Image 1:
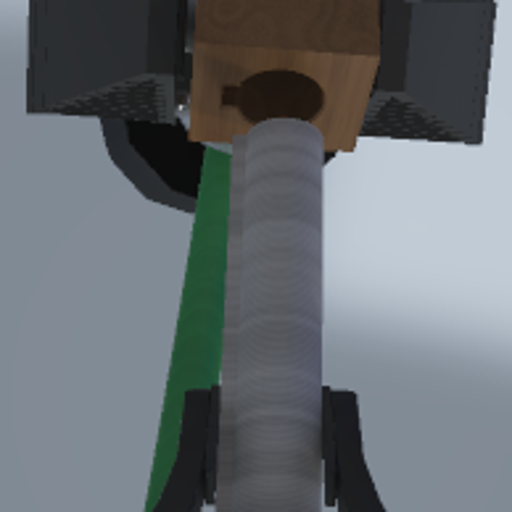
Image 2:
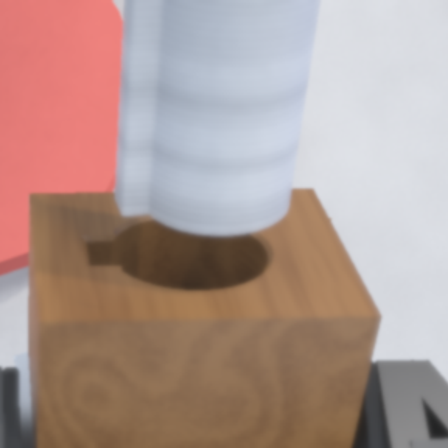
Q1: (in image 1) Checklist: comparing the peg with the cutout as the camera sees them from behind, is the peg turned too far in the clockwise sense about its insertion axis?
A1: No

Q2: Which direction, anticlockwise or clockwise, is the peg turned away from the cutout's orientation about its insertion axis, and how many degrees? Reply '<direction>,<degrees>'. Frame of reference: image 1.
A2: anticlockwise,5

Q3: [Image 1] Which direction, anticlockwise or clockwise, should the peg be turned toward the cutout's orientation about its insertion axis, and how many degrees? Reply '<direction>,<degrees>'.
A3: clockwise,5

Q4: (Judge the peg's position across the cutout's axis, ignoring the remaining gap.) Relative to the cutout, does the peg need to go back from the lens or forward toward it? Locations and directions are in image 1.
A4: Forward toward the lens, 3 mm.

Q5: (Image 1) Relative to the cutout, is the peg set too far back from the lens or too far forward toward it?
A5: Too far back from the lens, 3 mm.

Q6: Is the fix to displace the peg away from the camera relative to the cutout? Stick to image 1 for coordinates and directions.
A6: No

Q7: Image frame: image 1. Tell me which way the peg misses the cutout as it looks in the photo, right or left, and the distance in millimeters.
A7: Right, 1 millimeter

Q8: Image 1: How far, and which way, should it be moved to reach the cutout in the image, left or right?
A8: 1 mm left

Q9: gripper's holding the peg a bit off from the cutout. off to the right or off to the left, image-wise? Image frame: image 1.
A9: to the right
